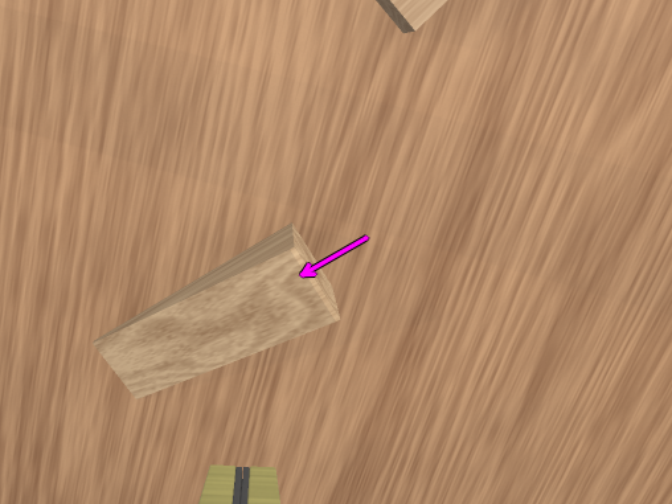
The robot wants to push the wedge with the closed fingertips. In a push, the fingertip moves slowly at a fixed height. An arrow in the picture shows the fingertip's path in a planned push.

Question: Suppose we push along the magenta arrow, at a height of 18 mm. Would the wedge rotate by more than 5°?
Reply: No
